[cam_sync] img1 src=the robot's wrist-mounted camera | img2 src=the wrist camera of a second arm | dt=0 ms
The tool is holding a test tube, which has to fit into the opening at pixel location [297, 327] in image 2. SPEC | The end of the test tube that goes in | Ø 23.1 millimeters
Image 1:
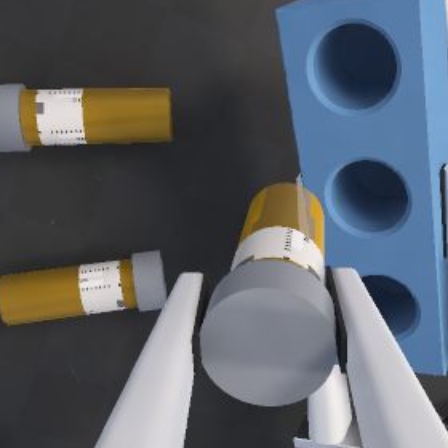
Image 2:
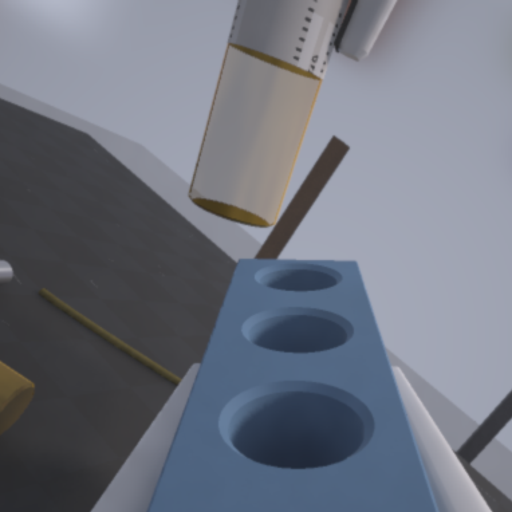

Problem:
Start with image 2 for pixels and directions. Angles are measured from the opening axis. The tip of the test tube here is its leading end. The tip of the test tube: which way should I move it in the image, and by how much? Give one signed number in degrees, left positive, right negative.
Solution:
-18°
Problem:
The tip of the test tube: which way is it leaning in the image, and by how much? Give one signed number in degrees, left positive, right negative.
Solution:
18°
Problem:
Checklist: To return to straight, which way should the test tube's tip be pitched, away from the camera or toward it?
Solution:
The tip should be pitched 2° away from the camera.
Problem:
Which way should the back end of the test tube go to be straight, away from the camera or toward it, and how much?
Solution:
Toward the camera, 2 degrees.
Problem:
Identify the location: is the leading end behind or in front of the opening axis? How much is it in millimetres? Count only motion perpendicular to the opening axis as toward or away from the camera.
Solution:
behind, 7.6 mm
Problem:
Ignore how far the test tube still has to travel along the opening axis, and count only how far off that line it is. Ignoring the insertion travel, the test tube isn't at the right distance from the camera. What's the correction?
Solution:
Bring it closer to the camera.
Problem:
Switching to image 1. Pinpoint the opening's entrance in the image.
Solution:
(367, 199)
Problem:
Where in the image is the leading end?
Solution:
(285, 217)
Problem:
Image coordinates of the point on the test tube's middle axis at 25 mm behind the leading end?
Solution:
(281, 251)
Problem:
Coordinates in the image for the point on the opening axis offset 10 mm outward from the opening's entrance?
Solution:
(359, 211)
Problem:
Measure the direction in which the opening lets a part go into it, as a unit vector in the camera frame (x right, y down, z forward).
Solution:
[0.37, -0.45, 0.81]
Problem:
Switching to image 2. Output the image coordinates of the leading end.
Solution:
(231, 212)
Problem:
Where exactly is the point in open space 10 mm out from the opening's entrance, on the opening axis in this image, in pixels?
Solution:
(298, 292)
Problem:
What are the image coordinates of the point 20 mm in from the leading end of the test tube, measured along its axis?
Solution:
(254, 133)
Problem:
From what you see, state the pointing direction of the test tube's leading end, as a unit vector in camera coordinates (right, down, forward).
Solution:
[-0.33, 0.87, 0.36]
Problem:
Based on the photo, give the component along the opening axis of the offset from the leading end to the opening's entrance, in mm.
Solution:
29.0 mm
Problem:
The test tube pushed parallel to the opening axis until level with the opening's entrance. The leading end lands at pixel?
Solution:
(235, 317)
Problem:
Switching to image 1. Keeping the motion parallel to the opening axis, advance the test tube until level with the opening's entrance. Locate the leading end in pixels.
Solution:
(315, 182)
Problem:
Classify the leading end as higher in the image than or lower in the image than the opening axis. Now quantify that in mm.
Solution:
higher, 3.3 mm
